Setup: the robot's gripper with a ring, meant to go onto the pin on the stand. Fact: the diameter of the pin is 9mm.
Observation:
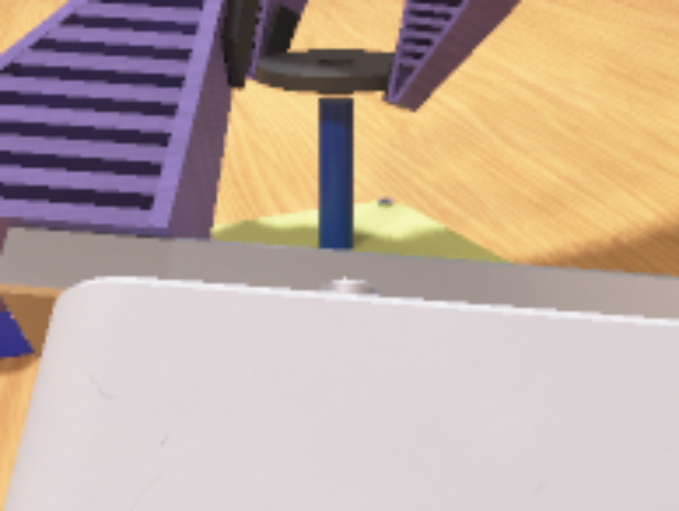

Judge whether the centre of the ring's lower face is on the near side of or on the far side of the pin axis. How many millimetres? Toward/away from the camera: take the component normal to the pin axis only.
Can't tell exactly from this view: probably between 11.0 mm to the near side and 8.0 mm to the far side. A closer look or another angle would help.
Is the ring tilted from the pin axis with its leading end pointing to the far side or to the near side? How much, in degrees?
0 degrees
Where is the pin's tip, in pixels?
x=336, y=99
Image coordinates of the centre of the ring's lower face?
x=336, y=78
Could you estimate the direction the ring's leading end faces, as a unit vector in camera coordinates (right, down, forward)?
[-0.01, 0.98, 0.19]
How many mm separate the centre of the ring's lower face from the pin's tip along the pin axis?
5.5 mm
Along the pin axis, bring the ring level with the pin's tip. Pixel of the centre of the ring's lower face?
x=336, y=99
